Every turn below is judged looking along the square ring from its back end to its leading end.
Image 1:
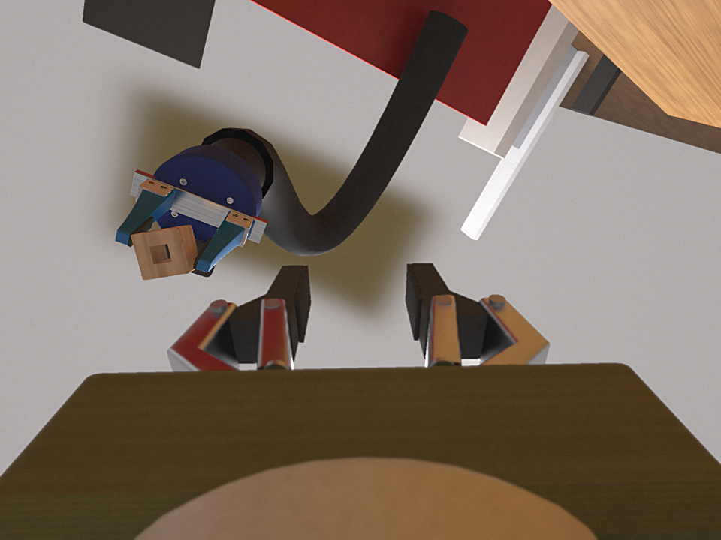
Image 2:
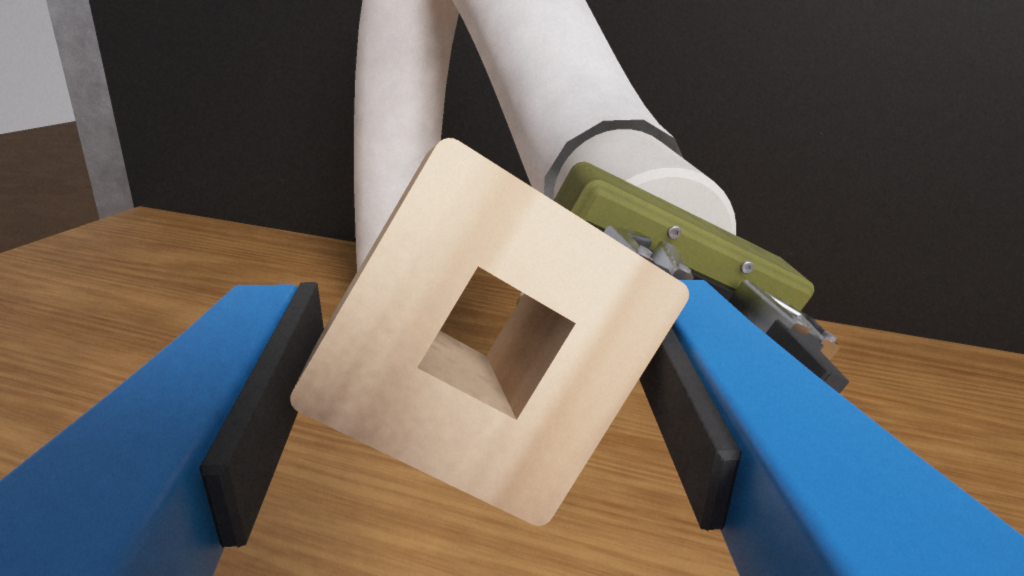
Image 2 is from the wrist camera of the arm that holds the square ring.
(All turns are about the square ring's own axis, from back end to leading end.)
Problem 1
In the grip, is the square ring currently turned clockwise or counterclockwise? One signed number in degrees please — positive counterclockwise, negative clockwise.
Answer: -32
